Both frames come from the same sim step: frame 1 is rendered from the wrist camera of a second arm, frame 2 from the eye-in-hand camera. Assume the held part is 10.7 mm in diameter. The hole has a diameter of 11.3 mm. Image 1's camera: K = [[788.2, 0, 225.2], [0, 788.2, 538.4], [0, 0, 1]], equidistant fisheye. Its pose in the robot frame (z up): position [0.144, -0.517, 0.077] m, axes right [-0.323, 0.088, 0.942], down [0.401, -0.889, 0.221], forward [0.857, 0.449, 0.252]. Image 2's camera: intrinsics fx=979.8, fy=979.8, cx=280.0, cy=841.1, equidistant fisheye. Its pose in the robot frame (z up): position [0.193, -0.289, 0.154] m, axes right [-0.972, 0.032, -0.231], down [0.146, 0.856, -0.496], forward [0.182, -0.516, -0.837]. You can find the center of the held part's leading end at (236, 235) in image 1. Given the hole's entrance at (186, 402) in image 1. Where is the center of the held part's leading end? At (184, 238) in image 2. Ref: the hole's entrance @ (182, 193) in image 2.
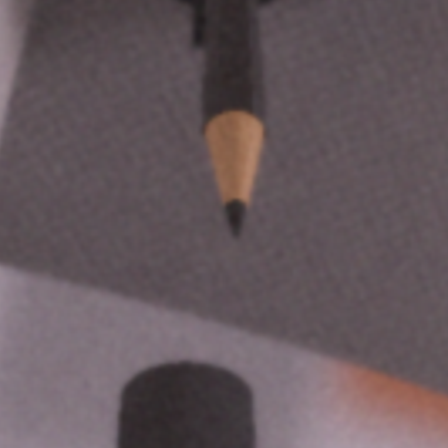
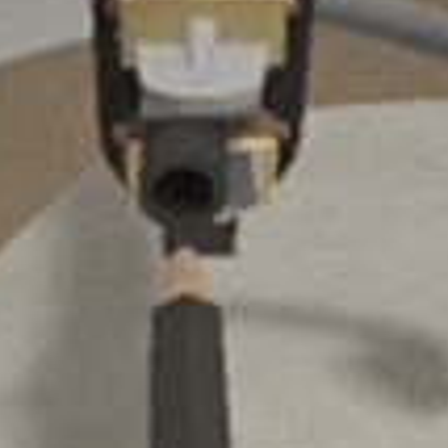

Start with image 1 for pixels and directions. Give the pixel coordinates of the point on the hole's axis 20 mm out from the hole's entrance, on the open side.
(189, 281)
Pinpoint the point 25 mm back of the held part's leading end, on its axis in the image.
(234, 131)
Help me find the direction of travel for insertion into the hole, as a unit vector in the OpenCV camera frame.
[0.01, 0.91, -0.42]
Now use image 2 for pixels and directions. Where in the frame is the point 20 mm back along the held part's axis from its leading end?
(186, 306)
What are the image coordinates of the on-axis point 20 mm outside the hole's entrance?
(180, 246)
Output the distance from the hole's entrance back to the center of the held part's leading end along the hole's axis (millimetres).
28.6 mm
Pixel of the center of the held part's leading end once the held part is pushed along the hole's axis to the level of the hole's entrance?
(187, 162)
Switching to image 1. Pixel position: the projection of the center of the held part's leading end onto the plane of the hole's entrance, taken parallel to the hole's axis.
(240, 398)
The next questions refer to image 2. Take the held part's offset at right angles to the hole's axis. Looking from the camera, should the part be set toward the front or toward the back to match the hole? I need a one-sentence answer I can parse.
It should be set toward the back.
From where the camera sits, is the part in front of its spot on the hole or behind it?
in front
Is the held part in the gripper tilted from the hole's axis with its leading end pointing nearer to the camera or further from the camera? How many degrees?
further, 1 deg
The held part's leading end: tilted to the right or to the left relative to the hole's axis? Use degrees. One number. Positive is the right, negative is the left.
-1
